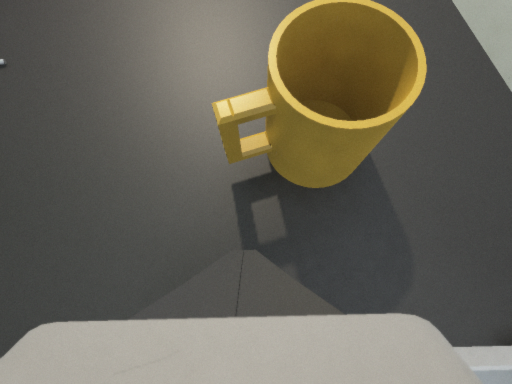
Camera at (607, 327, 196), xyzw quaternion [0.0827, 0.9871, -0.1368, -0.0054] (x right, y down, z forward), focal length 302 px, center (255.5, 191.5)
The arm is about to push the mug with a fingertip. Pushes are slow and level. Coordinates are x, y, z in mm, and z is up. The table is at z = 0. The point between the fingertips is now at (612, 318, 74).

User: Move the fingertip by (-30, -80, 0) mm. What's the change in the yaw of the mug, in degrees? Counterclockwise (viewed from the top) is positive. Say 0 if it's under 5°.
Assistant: -21

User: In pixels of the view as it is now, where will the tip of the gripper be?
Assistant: (280, 74)

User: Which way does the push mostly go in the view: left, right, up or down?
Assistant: up

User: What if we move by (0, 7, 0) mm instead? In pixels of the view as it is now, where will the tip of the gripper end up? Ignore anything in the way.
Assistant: (247, 276)

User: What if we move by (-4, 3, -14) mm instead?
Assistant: (256, 266)
